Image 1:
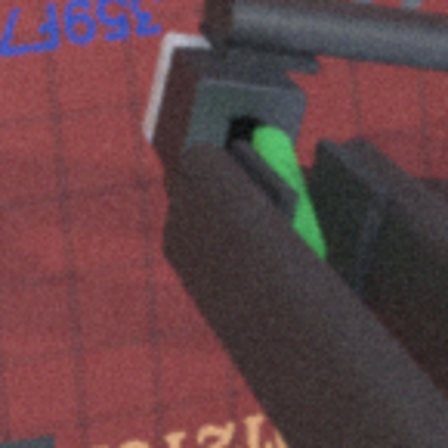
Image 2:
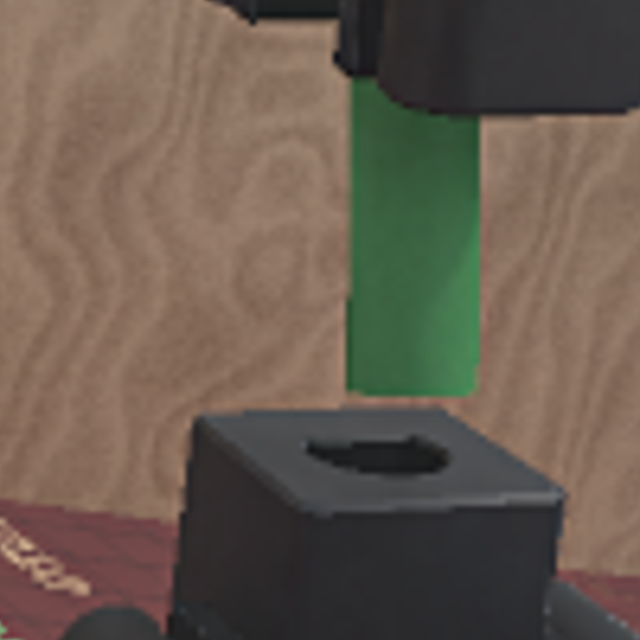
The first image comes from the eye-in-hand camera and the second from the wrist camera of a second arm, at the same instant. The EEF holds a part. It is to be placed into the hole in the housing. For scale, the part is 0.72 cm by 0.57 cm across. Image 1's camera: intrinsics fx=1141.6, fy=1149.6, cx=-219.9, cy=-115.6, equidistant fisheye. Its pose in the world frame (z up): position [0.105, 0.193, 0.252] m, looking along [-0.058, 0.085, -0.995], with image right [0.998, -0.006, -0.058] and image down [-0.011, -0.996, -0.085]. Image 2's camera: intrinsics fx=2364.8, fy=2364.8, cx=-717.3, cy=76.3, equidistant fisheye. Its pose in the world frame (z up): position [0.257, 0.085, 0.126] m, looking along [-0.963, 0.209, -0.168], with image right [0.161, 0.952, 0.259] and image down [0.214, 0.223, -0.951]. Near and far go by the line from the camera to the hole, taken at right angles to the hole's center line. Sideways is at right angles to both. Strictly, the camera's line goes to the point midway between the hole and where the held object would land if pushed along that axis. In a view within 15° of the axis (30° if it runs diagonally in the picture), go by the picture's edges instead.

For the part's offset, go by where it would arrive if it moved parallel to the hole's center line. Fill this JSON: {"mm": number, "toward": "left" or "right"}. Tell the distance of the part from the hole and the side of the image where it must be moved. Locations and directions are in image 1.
{"mm": 2, "toward": "left"}
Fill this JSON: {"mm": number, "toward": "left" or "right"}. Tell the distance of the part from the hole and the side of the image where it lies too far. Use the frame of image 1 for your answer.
{"mm": 2, "toward": "right"}
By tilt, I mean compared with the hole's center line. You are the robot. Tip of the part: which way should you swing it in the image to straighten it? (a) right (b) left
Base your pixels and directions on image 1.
b
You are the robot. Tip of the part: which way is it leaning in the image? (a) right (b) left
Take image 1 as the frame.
a
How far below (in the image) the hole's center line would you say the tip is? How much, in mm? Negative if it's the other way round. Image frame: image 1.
0
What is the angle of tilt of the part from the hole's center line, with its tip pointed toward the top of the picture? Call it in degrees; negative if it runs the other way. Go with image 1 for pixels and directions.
-1.3
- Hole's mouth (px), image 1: (241, 143)
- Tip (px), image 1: (265, 153)
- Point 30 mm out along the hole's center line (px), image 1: (310, 242)
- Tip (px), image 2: (411, 391)
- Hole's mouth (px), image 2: (376, 450)
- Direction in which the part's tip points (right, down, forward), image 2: [-0.01, 1.00, -0.04]
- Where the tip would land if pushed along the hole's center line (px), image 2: (401, 463)
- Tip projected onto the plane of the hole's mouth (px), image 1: (257, 142)
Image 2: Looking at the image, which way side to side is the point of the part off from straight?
Right
